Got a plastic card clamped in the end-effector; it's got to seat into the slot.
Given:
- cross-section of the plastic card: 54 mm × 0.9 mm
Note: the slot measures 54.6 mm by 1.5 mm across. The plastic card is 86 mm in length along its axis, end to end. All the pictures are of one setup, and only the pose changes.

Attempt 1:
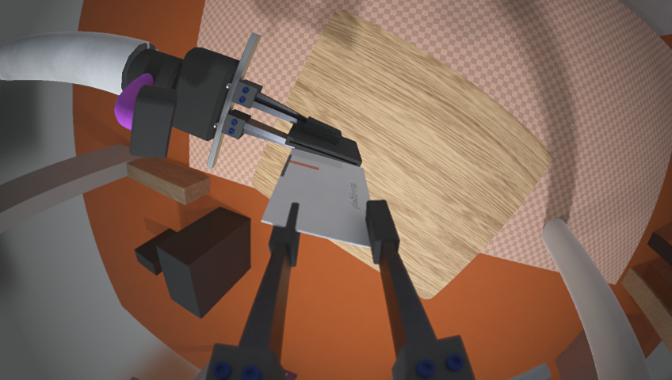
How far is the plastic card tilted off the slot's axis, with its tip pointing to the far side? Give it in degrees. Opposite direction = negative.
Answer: -1

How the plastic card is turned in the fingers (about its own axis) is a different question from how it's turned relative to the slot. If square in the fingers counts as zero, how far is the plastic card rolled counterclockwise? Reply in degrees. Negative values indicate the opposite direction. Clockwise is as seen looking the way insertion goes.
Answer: -18

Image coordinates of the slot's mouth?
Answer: [324, 152]

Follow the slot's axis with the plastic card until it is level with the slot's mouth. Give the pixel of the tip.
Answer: [328, 154]

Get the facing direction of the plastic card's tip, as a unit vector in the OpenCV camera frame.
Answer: [0.00, -0.50, 0.87]

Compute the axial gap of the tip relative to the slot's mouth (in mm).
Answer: 8 mm

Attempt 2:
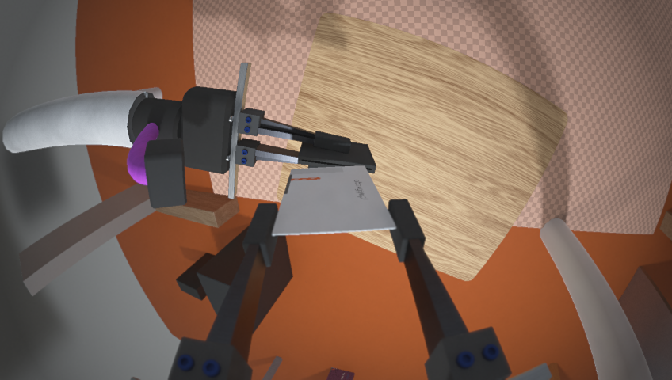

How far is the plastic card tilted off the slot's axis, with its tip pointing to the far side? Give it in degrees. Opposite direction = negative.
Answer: 6

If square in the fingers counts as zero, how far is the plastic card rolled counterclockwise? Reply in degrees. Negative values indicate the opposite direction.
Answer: 0

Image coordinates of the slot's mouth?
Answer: [337, 164]

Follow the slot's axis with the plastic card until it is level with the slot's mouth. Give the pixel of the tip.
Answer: [328, 163]

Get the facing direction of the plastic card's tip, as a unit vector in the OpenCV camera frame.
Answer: [-0.06, -0.40, 0.91]

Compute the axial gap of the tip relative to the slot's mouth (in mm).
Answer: 7 mm

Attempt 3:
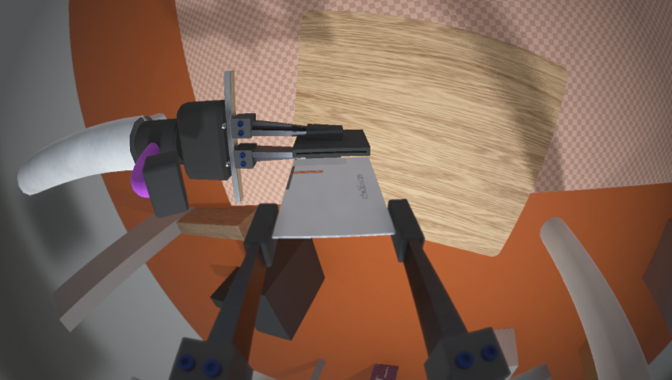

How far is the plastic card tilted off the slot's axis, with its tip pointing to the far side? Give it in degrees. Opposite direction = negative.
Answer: 0

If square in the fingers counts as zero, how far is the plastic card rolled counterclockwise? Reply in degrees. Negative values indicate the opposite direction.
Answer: 0

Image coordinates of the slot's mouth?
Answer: [331, 152]

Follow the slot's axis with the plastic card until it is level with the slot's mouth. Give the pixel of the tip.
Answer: [331, 152]

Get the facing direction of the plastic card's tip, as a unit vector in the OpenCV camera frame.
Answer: [-0.03, -0.50, 0.87]

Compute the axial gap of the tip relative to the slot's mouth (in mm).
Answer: 12 mm

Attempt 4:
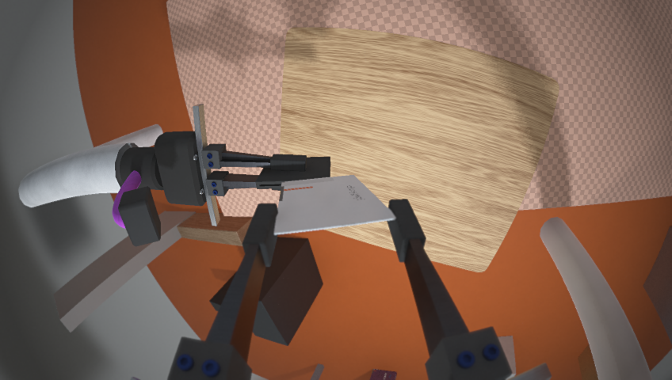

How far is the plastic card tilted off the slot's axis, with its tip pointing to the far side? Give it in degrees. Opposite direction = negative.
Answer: 14

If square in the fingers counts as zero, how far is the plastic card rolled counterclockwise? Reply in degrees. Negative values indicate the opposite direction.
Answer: 2

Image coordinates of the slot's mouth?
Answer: [292, 184]

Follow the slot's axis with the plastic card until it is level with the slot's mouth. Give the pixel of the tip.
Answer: [318, 174]

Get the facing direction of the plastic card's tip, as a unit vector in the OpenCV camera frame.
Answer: [-0.16, -0.28, 0.95]

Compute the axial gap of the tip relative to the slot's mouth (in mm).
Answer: 8 mm

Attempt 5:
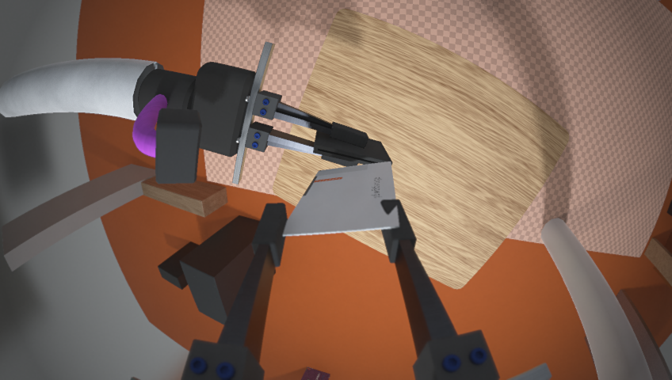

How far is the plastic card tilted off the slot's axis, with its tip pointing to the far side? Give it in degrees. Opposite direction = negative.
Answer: 8

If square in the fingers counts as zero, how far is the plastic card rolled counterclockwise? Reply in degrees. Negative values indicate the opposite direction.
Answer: 10

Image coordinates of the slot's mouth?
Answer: [353, 157]

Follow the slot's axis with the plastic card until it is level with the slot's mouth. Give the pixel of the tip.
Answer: [353, 163]

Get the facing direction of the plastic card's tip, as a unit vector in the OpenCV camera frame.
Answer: [0.16, -0.41, 0.90]

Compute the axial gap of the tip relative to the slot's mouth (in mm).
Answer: 5 mm
